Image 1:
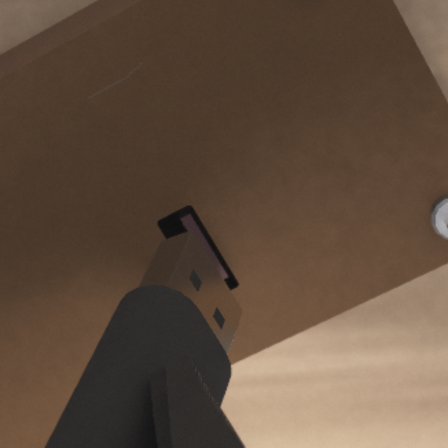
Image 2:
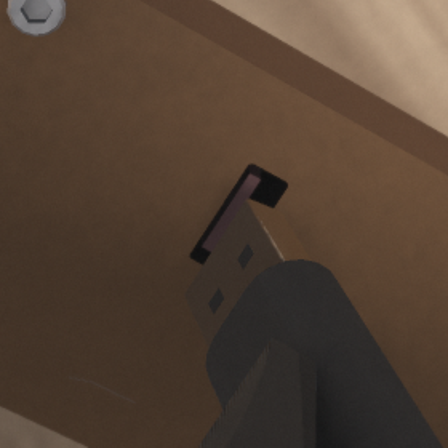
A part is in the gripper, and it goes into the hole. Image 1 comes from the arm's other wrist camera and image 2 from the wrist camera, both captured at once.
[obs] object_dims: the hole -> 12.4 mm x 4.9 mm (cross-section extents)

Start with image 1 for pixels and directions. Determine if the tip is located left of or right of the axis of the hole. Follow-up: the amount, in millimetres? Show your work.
Tip at (202,275), hole at (198,253)
Gap along the axis ≈ 7.5 mm
Pushed straight in, it lands at (202,248)
Its miss has a component of 4.1 px right
Scale that way ≈ 8.25 px/mm
Offset = 4.1 / 8.25 = 0.5 mm
Answer: 0.5 mm right

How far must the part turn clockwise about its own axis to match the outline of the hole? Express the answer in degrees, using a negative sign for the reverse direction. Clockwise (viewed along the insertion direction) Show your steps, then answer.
Across its tip, its midline runs from (176,234) to (227,316)
Matched to the hole, that would run from (176,234) to (227,316)
So it's rolled about 0°
Answer: 0

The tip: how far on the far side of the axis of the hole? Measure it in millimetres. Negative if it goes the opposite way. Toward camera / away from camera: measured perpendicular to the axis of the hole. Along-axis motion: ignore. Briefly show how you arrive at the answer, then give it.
Image 1: tip at (202,275), hole at (198,253)
Image 2: tip at (232,252), hole at (238,220)
Let g be the gap along the axis, d the offset away from image 1's camera, and s the offset to the right in image 1
s ≈ 0.5 mm
In image 1 it looks 2.5 mm out along the axis: 0.43 g + 0.9 d = 2.5
In image 2 it looks 3.1 mm out along the axis: 0.42 g - 0.38 d - 0.82 s = 3.1
Solving: g = 7.6 mm, d = -0.8 mm
Answer: -0.8

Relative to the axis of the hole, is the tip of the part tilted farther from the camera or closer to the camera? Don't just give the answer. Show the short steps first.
Tip at (202,275)
20 mm back along its center line: (154,388)
If it were straight, that would be at (204,366)
The difference has a component of 26.9 px farther from the camera
At about 8.84 px/mm, that's 26.9 / 8.84 = 3.0 mm
Its rear end leans asin(3.0 / 20) = 9° that way, so its tip points closer to the camera
Answer: Closer

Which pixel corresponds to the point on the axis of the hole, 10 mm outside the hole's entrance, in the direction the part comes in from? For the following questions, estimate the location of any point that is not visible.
(198,291)

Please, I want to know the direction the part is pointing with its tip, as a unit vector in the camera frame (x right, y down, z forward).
[0.32, -0.42, 0.85]

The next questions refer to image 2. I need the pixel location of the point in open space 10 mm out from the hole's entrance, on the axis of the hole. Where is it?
(243,264)

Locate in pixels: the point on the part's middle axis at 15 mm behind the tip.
(281,344)

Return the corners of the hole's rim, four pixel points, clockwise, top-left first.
(250,161), (290,183), (227,277), (187,257)

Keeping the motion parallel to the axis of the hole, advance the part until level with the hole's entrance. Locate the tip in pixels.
(229,220)
